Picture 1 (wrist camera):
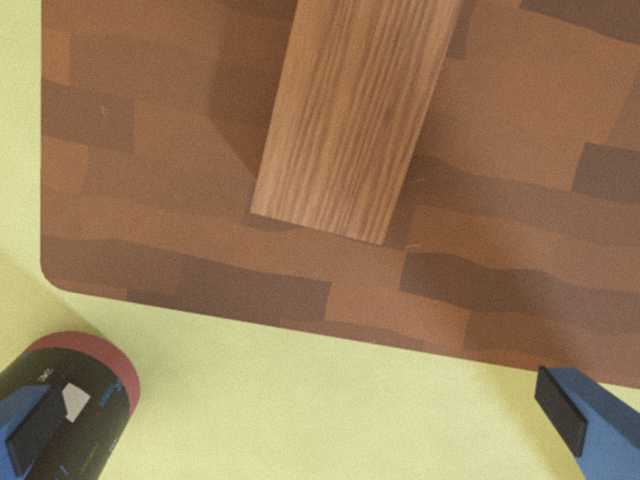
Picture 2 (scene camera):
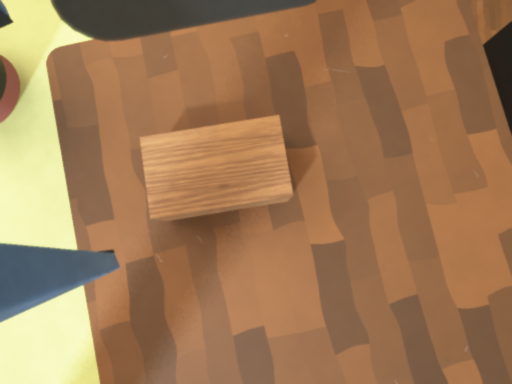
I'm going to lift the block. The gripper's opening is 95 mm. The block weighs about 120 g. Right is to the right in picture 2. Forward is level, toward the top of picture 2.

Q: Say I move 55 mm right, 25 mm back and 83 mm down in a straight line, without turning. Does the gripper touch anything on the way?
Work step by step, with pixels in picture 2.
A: Path of the gripper's tip: (52, 136) to (222, 215)
Height above the table: 131 mm to 48 mm
Nothing is in the way.
Answer: No
